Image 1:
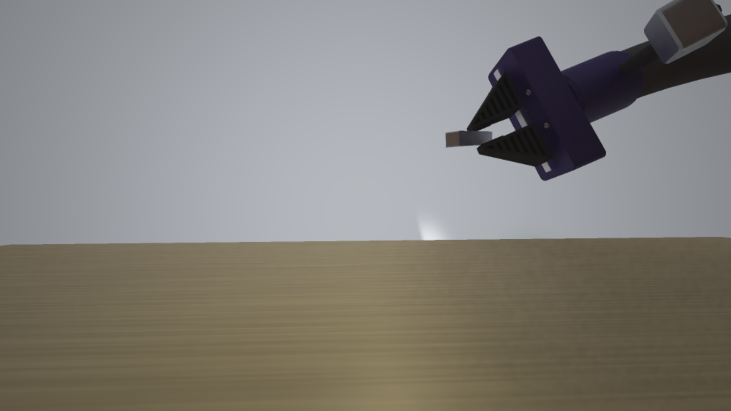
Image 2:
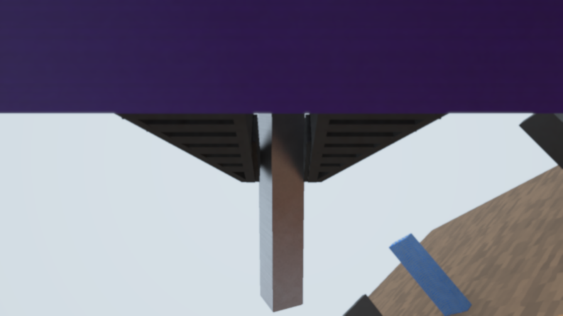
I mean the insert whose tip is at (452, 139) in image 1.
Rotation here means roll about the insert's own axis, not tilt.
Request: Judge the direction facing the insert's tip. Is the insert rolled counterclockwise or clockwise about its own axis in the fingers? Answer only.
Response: clockwise
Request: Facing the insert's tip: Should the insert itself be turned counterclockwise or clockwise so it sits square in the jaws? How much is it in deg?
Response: counterclockwise, 25°
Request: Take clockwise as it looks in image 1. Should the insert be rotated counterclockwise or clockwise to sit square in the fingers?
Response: counterclockwise
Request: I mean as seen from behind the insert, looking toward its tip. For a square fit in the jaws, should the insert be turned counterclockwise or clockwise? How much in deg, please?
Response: clockwise, 25°
